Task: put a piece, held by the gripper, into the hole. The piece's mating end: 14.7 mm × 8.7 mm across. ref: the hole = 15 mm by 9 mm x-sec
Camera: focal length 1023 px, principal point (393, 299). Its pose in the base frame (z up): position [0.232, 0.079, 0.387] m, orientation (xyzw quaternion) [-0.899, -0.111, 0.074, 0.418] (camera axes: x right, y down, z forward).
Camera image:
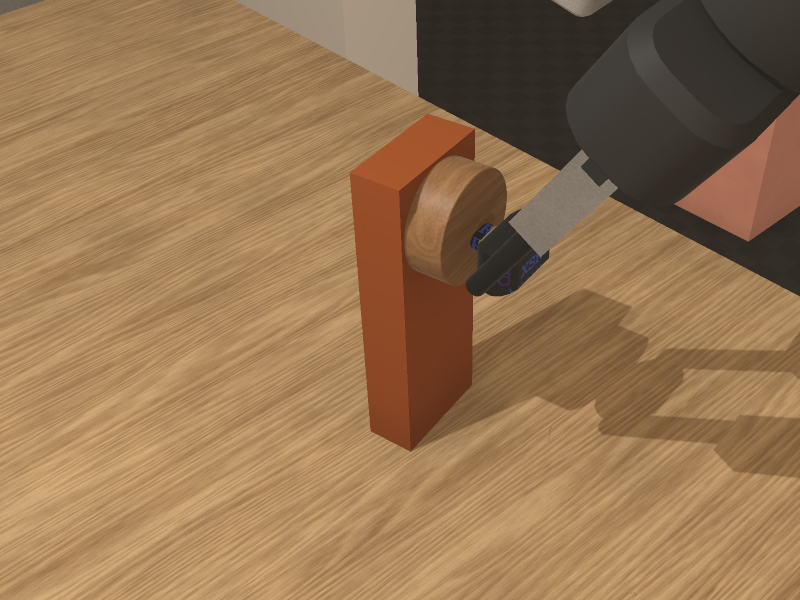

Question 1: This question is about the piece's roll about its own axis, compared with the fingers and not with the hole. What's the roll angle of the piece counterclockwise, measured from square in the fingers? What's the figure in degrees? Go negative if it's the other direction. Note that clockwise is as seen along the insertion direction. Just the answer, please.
4
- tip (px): (479, 234)

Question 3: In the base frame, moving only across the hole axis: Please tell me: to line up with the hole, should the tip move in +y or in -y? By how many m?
0.0055 m +y
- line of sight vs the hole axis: 65 degrees
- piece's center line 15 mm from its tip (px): (508, 248)
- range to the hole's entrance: 45.0 cm

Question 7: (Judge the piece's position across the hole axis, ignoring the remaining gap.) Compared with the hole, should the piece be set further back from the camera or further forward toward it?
Further back
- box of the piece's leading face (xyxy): [470, 222, 488, 247]

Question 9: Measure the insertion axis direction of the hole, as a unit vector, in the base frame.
[-0.94, 0.35, 0.00]

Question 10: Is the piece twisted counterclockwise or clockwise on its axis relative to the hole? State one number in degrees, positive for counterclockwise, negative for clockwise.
4

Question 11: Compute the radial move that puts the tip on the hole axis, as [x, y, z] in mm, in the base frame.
[2.1, 5.5, 0.8]
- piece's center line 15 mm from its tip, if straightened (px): (509, 246)
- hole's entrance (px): (485, 226)
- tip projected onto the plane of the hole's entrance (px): (478, 234)
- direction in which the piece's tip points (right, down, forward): [-0.78, -0.42, 0.46]
